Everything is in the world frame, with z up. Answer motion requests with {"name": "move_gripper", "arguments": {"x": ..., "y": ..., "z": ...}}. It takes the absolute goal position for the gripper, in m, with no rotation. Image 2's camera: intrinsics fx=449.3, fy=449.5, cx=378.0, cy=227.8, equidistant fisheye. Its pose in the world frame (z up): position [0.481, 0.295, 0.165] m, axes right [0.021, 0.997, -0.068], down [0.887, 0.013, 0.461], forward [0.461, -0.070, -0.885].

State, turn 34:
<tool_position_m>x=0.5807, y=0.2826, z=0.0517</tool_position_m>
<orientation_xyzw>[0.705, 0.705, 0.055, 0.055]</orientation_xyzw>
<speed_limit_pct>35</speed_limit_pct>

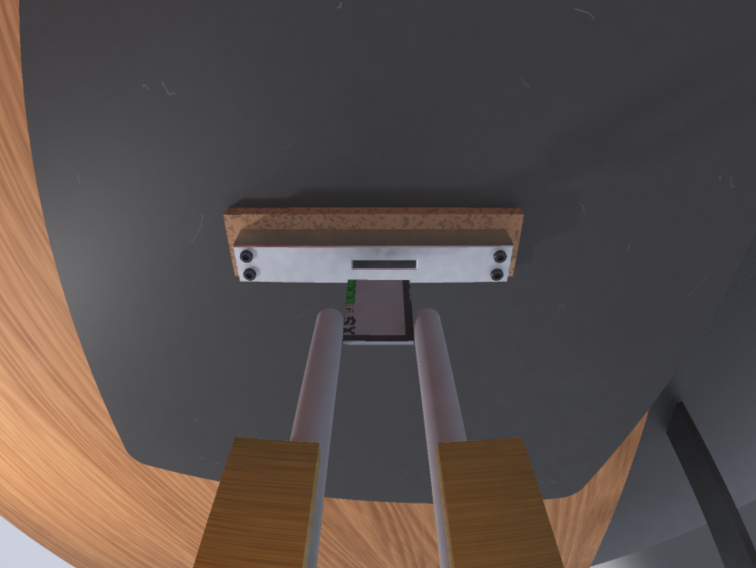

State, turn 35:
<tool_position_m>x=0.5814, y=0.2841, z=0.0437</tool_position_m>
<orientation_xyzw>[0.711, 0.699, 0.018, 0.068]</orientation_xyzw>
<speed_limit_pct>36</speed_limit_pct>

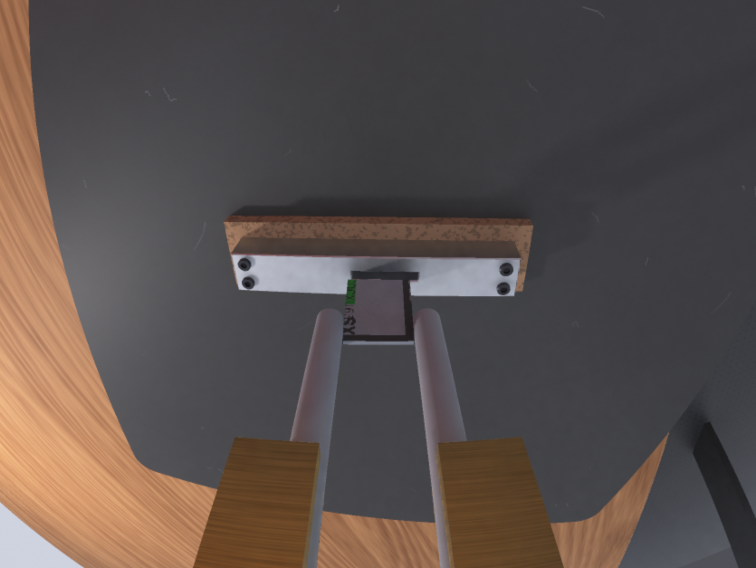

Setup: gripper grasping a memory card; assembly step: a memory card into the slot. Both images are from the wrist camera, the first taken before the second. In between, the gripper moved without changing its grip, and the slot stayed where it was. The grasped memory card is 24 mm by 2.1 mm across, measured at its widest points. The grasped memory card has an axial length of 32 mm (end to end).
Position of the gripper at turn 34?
x=0.5807, y=0.2826, z=0.0517
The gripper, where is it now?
x=0.5814, y=0.2841, z=0.0437
